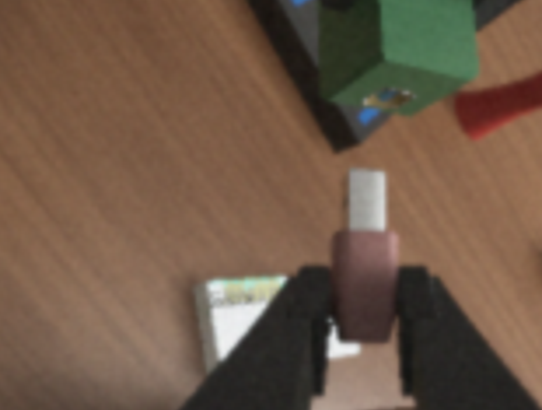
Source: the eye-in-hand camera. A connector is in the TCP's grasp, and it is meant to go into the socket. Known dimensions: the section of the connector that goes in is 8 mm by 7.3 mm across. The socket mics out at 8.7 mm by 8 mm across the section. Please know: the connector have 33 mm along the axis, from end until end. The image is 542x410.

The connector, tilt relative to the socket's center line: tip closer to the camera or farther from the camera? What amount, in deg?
4.1° closer

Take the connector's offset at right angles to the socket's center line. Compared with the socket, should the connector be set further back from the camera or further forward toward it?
Further back

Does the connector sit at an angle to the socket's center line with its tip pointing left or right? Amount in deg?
3.8° right

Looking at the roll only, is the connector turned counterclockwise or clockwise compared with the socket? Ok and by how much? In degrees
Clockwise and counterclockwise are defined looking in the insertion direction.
Unclear from this view: probably between 1.0° counterclockwise and 42.0° counterclockwise. I'd look again from closer, or from another side.
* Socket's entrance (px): (389, 98)
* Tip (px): (363, 174)
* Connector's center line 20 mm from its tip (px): (363, 275)
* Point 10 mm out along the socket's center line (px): (392, 142)
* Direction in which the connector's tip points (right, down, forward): [-0.01, -0.99, 0.16]
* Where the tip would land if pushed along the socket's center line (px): (358, 88)
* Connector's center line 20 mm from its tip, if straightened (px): (369, 273)
